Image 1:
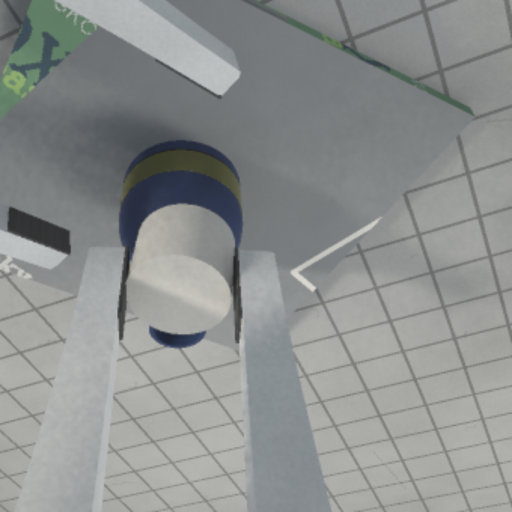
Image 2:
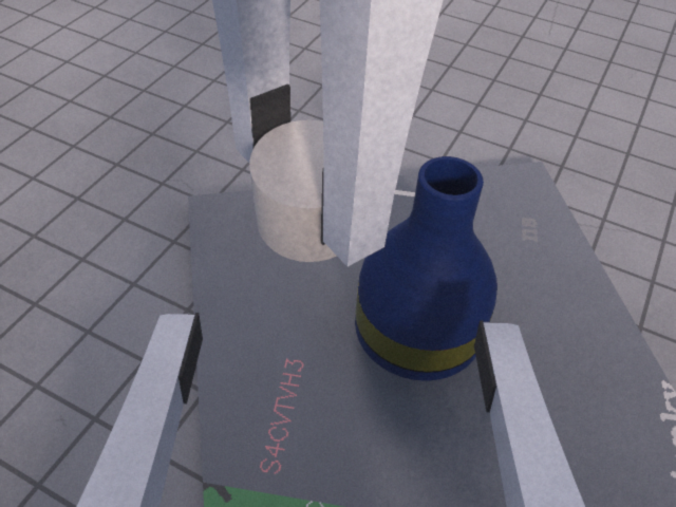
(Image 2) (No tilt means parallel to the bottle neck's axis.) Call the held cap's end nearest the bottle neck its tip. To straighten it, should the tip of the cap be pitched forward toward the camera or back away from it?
The tip should be pitched forward toward the camera.
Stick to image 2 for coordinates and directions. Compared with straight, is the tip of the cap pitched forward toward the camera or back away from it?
The tip is pitched back away from the camera.
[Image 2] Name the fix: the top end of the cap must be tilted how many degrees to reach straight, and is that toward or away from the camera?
7 degrees away from the camera
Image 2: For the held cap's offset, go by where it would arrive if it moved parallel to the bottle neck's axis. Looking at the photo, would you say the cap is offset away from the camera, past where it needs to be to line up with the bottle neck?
No
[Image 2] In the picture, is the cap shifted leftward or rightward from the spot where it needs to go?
It's shifted leftward.
